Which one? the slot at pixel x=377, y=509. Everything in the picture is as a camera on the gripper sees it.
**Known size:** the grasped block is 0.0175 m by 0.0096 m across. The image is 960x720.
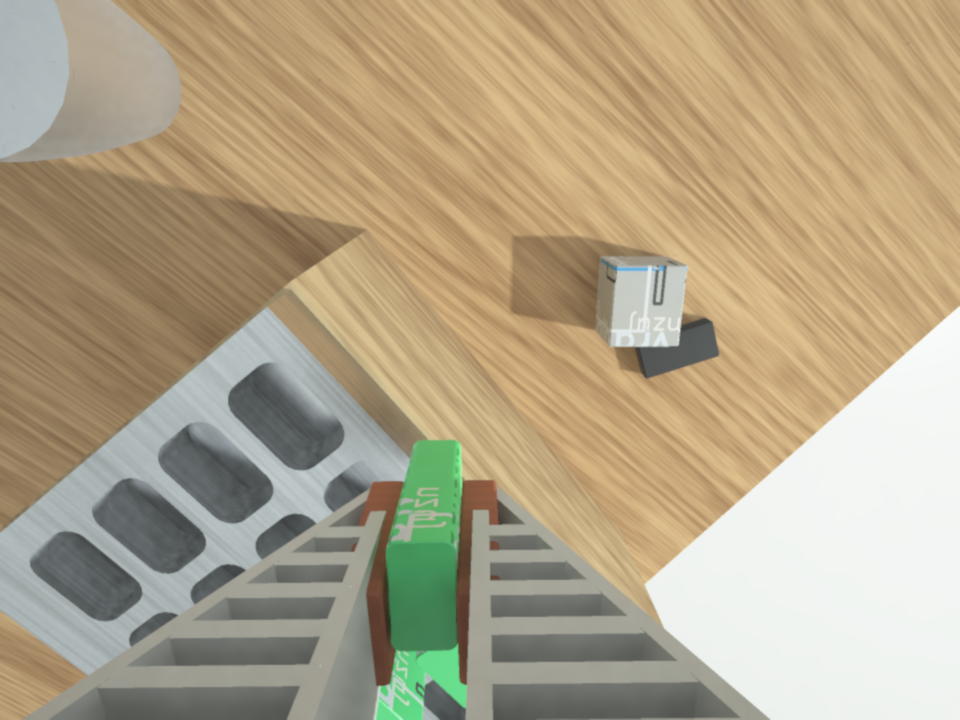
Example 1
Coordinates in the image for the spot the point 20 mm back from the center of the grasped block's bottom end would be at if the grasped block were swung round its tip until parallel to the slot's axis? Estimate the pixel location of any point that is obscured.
(434, 538)
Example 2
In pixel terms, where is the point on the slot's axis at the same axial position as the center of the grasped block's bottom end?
(372, 532)
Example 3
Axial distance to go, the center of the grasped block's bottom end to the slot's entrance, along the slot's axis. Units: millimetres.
8.8 mm
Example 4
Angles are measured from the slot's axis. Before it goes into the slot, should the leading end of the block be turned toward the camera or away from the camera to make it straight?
toward
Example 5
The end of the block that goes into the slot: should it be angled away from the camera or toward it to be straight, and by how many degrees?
Toward the camera, 5°
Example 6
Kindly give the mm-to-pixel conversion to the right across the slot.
4.5
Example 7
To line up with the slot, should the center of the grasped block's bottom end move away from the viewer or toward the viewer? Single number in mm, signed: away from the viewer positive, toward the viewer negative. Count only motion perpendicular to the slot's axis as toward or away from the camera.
14.7
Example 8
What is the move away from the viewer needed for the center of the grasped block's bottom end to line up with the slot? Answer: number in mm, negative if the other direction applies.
14.7
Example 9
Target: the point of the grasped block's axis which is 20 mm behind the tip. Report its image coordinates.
(431, 529)
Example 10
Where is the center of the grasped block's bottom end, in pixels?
(438, 479)
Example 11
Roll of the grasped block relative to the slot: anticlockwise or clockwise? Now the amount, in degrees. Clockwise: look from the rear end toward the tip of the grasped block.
38° clockwise
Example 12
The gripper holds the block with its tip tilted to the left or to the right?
The tip is tilted to the right.
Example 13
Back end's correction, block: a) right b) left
a
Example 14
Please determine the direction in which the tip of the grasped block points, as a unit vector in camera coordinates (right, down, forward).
[-0.01, -0.23, 0.97]
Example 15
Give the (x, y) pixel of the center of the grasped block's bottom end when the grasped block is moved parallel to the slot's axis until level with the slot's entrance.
(439, 459)
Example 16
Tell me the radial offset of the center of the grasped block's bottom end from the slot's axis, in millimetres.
18.8
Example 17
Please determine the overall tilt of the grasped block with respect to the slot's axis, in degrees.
5
